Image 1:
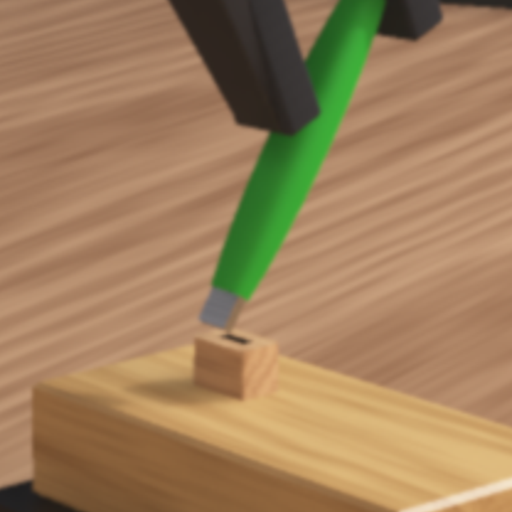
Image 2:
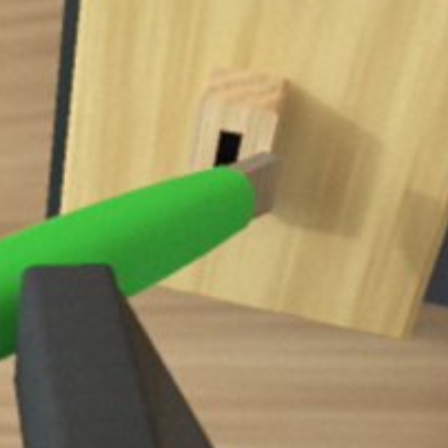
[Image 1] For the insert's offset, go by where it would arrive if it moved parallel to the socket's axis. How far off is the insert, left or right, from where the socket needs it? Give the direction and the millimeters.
3.1 mm left
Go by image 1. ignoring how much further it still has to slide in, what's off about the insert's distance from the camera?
it's too close
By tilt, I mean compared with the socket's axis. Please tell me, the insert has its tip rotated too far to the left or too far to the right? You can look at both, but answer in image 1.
Too far to the left.
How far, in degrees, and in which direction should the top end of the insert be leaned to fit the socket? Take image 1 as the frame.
24° to the left
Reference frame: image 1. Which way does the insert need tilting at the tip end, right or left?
Right
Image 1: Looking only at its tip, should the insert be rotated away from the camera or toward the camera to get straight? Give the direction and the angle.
Away from the camera, 22°
